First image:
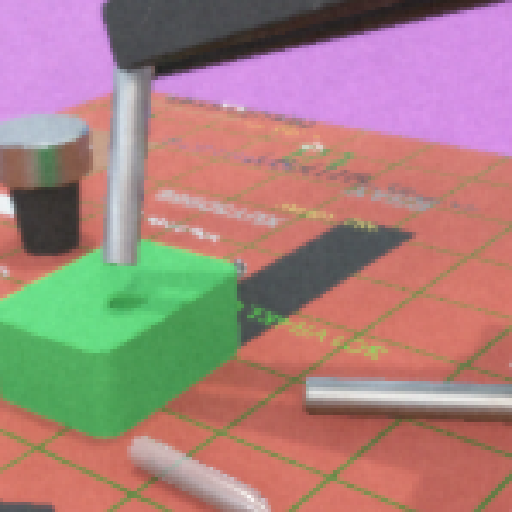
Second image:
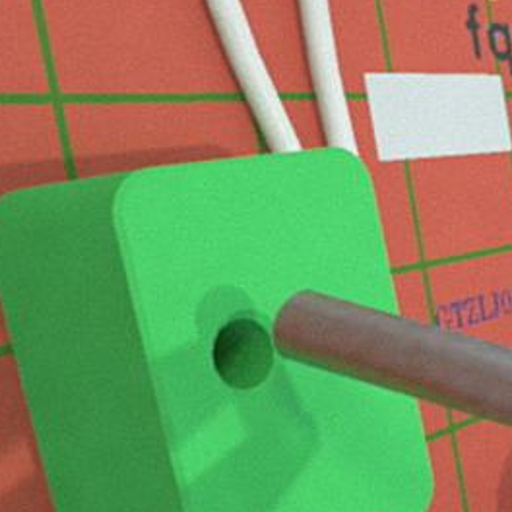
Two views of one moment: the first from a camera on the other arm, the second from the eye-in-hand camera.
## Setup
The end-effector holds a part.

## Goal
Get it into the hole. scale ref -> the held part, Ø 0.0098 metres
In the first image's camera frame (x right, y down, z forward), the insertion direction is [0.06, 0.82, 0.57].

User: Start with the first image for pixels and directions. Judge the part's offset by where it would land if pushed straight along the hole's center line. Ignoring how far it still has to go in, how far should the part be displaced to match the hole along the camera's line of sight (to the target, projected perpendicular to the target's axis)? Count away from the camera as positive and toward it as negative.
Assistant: +4.3 mm
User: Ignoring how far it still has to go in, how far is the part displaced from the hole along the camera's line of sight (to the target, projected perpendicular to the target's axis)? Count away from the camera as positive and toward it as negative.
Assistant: -4.3 mm
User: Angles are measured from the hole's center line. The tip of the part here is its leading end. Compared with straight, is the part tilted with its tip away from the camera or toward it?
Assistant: It's tilted with its tip toward the camera.
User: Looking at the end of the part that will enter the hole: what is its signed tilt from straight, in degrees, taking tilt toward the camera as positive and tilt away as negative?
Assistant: 19°
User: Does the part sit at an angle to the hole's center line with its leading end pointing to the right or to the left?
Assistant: Left
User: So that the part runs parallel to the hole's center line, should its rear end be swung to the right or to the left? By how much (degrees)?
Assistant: Left, 9°
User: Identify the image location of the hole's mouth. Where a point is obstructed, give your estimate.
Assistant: x=126, y=299
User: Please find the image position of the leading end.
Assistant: x=119, y=265
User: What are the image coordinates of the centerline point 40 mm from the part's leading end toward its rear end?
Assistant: x=131, y=101
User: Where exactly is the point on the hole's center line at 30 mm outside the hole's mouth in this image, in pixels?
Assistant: x=118, y=189
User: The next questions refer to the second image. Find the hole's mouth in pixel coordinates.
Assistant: x=250, y=353
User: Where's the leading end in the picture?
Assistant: x=294, y=323
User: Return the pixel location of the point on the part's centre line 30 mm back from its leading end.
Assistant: x=491, y=381
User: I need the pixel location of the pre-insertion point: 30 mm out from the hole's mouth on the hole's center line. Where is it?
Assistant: x=417, y=341
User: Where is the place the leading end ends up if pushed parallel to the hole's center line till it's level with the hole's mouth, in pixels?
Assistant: x=231, y=328
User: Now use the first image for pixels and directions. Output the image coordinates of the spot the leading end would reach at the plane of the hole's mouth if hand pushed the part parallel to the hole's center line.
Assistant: x=122, y=306
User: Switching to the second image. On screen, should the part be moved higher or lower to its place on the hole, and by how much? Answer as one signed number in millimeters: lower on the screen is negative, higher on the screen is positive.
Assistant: -3.7 mm
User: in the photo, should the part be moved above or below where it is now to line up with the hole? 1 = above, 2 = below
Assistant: 2
